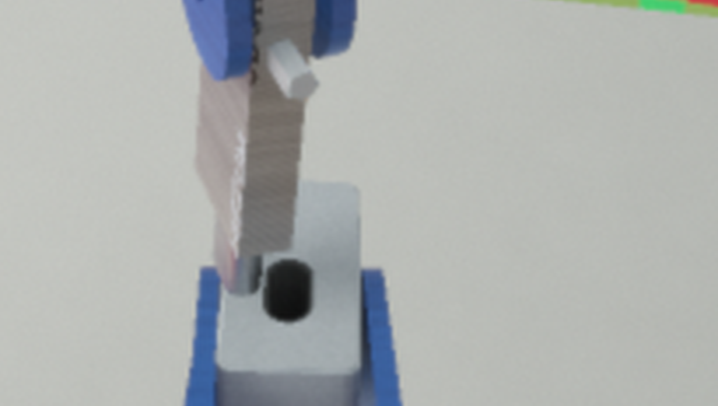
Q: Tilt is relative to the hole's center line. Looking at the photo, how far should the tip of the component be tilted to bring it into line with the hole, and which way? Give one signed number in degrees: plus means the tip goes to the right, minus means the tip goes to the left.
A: 4.0°

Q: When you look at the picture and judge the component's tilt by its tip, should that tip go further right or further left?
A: The tip should go further right.

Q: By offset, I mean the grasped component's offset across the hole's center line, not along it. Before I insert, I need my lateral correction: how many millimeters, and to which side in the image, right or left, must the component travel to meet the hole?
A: 6 mm, right

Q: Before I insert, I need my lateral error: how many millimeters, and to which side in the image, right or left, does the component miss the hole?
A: 6 mm, left

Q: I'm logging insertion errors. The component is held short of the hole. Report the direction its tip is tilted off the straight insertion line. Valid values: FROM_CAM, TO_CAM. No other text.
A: TO_CAM

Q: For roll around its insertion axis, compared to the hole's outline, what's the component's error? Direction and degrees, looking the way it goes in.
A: Counterclockwise 20.9°

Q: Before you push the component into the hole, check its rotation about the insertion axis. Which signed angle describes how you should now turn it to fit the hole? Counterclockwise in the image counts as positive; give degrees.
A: -20.9°

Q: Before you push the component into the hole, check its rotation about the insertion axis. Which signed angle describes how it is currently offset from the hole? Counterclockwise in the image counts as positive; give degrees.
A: +20.9°
